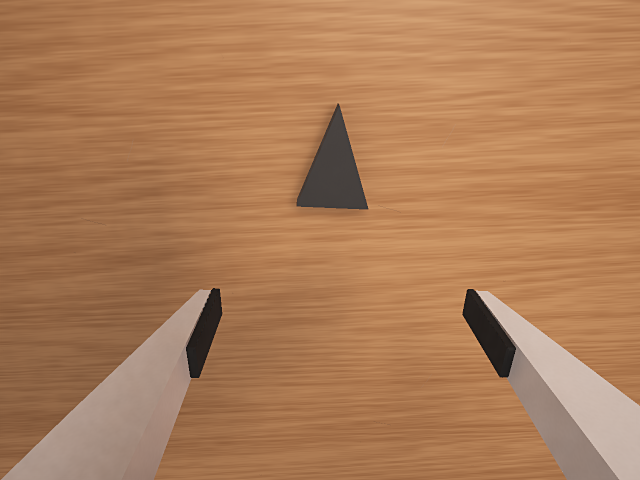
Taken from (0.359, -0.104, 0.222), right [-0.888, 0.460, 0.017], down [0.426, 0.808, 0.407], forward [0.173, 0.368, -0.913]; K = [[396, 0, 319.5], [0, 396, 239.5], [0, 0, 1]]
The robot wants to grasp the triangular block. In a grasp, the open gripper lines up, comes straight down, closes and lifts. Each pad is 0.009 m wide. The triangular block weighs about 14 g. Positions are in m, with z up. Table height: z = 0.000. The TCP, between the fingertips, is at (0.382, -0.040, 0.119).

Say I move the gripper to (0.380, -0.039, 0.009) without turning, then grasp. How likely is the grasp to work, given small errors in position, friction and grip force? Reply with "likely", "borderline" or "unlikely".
likely

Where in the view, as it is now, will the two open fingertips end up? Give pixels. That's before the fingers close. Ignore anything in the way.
(267, 194) and (400, 195)

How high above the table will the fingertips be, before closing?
0.009 m
